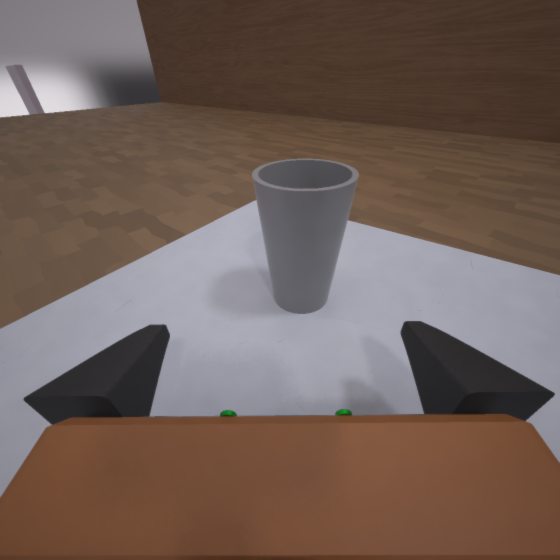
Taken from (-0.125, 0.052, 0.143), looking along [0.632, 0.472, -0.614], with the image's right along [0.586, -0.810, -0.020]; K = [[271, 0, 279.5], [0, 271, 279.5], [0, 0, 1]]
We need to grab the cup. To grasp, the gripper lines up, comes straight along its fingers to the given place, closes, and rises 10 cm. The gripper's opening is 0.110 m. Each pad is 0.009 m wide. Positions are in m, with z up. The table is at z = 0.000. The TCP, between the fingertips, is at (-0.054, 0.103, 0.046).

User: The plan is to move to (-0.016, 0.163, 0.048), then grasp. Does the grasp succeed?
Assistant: No.
